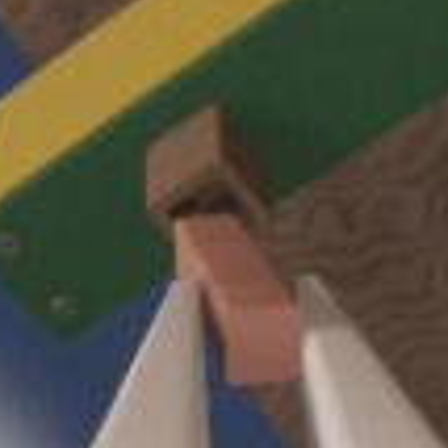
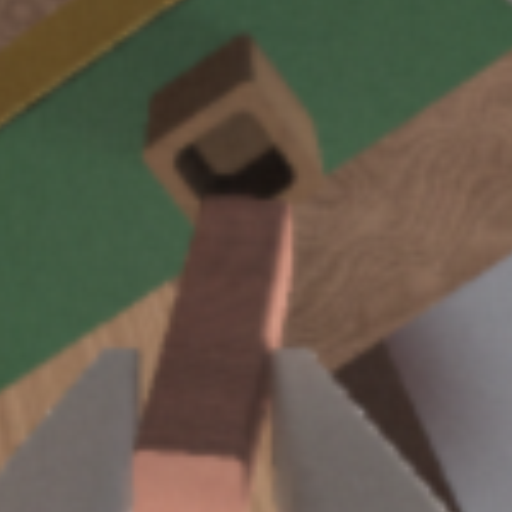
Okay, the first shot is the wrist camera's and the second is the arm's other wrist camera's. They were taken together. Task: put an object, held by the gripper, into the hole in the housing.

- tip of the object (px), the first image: (207, 246)
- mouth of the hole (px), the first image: (211, 217)
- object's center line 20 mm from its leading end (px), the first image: (236, 295)
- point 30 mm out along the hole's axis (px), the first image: (219, 334)
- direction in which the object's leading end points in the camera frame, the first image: [-0.15, -0.38, 0.91]
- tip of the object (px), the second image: (246, 237)
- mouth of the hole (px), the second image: (234, 169)
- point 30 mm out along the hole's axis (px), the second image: (240, 286)
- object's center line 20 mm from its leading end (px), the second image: (217, 367)
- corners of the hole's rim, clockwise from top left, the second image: (166, 158), (246, 104), (302, 179), (223, 233)
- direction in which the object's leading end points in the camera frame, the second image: [0.14, -0.47, 0.87]
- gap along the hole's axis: 13 mm
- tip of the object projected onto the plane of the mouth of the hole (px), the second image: (243, 191)
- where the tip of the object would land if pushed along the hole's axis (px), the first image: (204, 202)

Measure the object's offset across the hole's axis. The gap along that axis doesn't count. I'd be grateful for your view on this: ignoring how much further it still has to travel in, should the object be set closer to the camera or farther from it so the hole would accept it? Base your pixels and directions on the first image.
farther

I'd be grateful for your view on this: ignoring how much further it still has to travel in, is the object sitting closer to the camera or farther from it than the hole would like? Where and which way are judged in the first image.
closer

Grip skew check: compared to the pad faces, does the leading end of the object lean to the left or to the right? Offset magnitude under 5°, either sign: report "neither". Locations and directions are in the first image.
left

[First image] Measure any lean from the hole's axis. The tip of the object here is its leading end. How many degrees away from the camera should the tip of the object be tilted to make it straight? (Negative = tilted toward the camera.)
-12°

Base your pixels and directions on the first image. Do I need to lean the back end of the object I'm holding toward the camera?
No.

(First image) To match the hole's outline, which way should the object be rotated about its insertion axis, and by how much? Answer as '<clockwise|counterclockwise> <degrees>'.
counterclockwise 36

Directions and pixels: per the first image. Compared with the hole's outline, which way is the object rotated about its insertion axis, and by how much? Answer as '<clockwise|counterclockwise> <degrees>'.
clockwise 36

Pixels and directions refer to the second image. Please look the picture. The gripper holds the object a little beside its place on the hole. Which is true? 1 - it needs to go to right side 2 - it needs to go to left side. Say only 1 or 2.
2

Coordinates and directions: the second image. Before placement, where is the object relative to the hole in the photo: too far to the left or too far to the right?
It's too far to the right.

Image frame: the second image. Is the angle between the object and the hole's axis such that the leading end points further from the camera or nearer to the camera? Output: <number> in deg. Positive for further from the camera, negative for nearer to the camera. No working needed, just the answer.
-12

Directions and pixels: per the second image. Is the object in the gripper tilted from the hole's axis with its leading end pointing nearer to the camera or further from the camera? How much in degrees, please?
12° nearer
